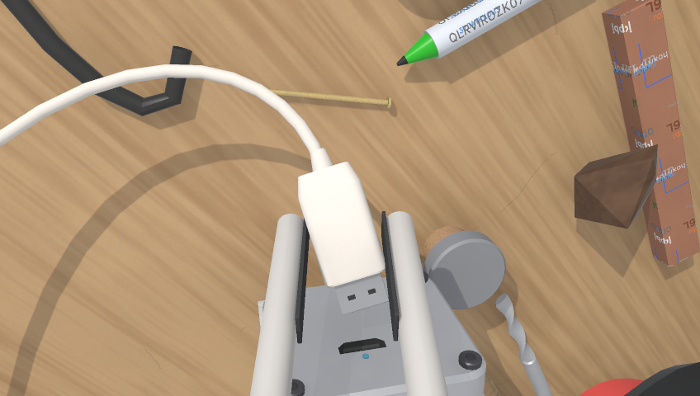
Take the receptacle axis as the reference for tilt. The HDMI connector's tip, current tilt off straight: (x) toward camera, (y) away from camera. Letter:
x
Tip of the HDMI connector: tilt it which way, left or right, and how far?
17° to the left
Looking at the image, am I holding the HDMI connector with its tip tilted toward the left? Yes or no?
No
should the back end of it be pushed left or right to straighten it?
right
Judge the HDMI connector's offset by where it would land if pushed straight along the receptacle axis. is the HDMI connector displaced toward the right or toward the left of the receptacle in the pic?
toward the right
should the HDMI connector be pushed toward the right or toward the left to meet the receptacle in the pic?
toward the left
